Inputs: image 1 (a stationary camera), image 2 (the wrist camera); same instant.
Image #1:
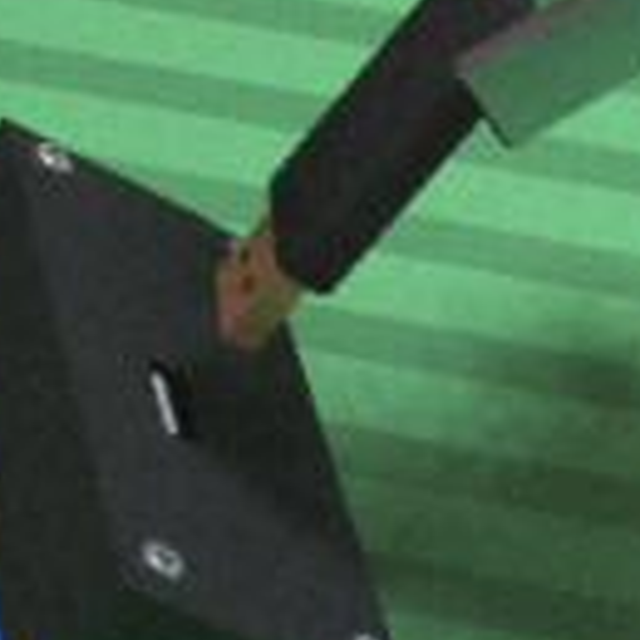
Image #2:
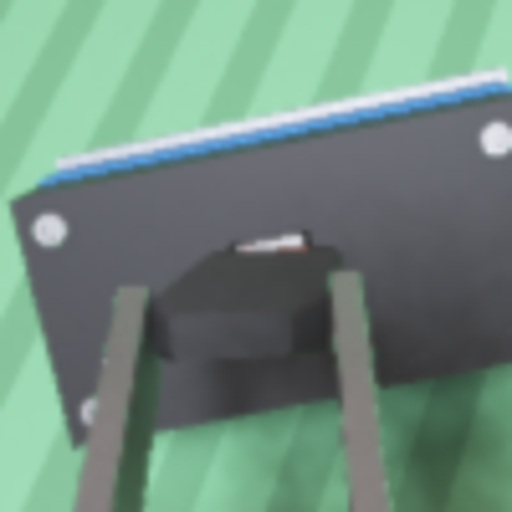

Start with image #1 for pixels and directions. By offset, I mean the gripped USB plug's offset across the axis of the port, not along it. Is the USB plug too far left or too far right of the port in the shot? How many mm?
Left, 1.9 mm

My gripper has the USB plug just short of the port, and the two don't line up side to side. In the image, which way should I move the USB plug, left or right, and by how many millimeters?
Right, 1.9 mm

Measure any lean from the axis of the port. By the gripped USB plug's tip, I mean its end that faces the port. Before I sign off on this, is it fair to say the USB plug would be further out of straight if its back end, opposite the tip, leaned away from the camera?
No

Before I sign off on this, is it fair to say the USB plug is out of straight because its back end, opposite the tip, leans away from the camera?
No

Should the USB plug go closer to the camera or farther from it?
Closer

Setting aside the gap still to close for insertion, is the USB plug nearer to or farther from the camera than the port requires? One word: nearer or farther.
farther

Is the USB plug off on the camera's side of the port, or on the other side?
the other side

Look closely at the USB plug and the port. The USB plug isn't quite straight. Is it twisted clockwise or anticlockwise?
clockwise

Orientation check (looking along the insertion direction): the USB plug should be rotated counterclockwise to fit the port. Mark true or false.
True

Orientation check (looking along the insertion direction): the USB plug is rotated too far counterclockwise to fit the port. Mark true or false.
False

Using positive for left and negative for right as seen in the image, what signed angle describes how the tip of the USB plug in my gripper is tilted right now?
-2°

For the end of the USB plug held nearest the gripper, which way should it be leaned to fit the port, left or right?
right
